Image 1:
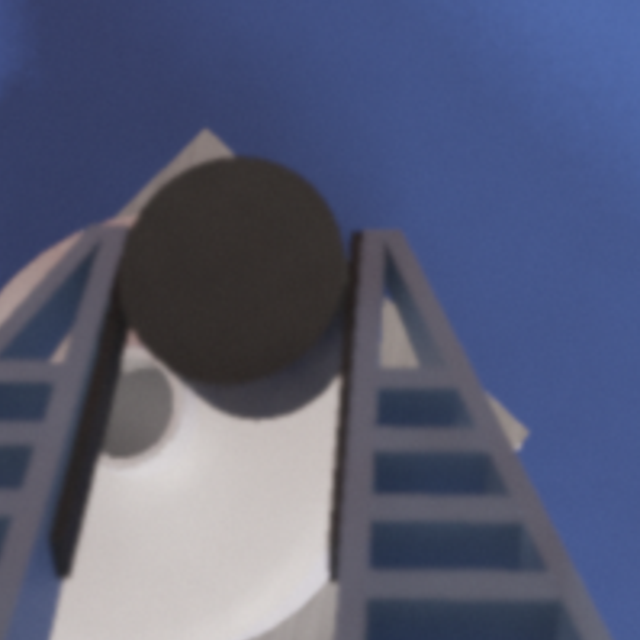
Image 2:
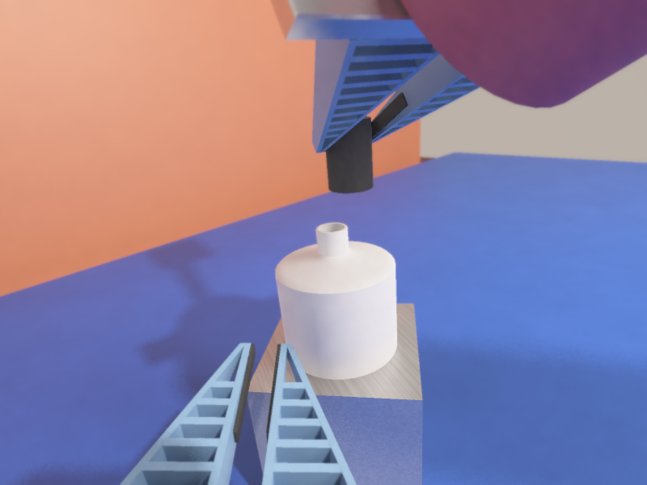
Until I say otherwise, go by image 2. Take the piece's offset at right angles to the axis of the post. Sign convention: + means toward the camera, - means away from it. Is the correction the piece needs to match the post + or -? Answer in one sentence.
The correction is +.
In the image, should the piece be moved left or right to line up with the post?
Left
